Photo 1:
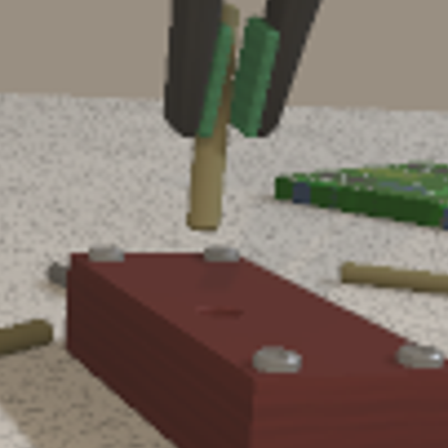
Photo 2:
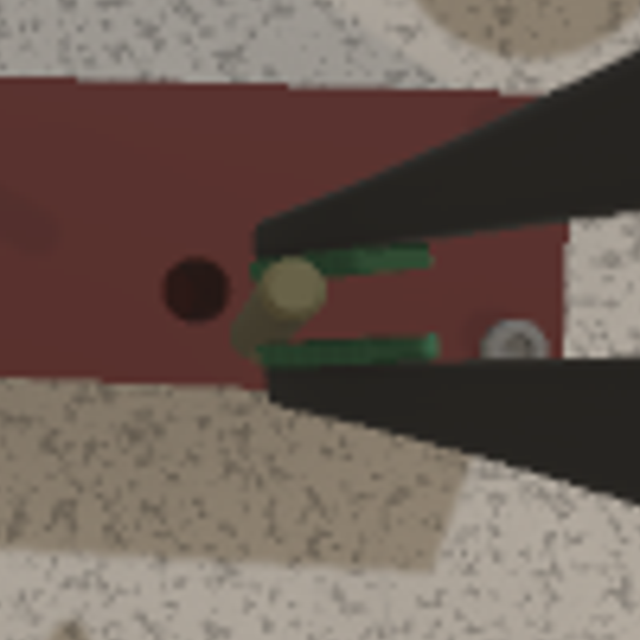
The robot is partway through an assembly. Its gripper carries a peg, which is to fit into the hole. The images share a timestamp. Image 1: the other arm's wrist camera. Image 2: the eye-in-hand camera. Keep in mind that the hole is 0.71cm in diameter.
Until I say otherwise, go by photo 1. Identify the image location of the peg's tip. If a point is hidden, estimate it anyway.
(202, 231)
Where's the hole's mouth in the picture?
(219, 311)
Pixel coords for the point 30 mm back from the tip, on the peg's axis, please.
(220, 32)
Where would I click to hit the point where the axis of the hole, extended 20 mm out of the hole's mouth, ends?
(228, 184)
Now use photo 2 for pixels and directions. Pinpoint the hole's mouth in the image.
(196, 291)
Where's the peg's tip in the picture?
(255, 336)
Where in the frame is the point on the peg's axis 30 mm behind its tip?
(288, 295)
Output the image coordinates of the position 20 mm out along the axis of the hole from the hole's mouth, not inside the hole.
(243, 283)
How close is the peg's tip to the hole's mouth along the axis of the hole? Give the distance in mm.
13.3 mm
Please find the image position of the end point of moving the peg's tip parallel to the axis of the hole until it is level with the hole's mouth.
(223, 337)
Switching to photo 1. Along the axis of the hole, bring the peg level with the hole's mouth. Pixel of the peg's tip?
(196, 316)
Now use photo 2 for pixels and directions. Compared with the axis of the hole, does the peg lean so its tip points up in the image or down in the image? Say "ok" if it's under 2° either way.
Down
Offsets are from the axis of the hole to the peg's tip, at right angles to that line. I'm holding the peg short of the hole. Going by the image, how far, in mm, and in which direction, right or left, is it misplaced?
2.8 mm, right
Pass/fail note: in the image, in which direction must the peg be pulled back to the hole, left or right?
Left
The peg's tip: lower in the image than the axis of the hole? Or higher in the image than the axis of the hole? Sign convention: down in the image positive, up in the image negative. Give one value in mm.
5.1
